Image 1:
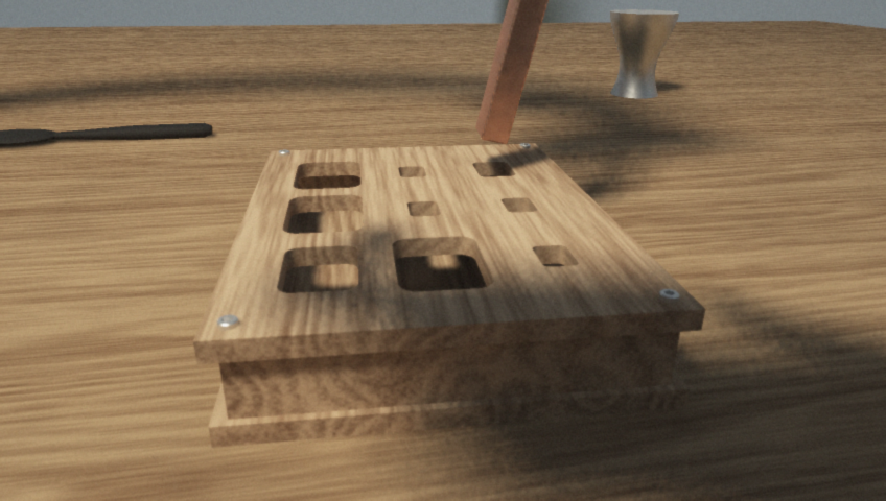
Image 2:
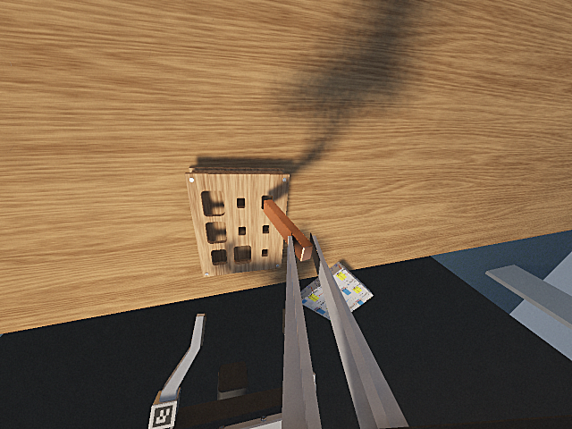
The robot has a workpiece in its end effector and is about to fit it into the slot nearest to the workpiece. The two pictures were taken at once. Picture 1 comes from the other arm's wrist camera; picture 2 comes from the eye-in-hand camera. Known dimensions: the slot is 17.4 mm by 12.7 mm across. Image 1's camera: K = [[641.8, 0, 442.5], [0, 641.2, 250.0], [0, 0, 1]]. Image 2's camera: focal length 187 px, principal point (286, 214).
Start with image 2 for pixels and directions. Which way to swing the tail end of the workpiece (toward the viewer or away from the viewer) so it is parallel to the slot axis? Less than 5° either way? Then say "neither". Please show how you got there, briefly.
If it were straight, the workpiece would be seen about 28° from end-on
It's seen about 36° from end-on
Its tail end leans 36 - 28 = 8° away from the viewer, so its tip points toward the viewer
Answer: Toward
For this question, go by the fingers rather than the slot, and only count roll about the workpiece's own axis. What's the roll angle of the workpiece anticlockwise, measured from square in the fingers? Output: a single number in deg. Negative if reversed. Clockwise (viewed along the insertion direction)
-6
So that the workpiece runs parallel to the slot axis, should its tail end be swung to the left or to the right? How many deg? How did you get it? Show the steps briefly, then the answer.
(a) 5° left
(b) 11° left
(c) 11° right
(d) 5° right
Tip at (267, 205)
50 mm back along its center line: (289, 231)
If it were straight, that would be at (277, 231)
The difference has a component of 11.2 px to the right
At about 1.17 px/mm, that's 11.2 / 1.17 = 9.6 mm
Its tail end leans asin(9.6 / 50) = 11° that way, so its tip points to the left
Answer: b
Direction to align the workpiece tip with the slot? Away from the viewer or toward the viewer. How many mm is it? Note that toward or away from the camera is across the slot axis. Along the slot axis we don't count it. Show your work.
Image 2: tip at (267, 205), slot at (266, 202)
Image 1: tip at (490, 136), slot at (493, 169)
Let g be the gap along the axis, d the offset away from image 2's camera, and s the offset to the right in image 2
s ≈ -0.6 mm
In image 2 it looks 3.4 mm out along the axis: 0.45 g + 0.89 d = 3.4
In image 1 it looks 10.9 mm out along the axis: 0.96 g - 0.24 d + 0.16 s = 10.9
Solving: g = 11.0 mm, d = -1.8 mm
Answer: 1.8 mm away
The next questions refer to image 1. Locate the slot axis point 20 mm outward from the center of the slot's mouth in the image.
(495, 111)
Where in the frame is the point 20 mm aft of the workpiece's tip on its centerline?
(506, 78)
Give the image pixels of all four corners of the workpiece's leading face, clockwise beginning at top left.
(476, 129), (498, 133), (505, 144), (482, 139)
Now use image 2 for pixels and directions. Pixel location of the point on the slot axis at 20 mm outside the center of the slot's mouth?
(270, 210)
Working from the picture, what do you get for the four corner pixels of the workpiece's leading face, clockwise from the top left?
(264, 200), (271, 199), (270, 210), (263, 211)
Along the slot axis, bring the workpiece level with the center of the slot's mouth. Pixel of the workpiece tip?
(265, 201)
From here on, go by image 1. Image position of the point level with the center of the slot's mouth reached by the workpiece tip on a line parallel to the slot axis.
(489, 167)
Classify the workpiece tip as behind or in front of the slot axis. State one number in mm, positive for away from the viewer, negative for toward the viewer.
1.2
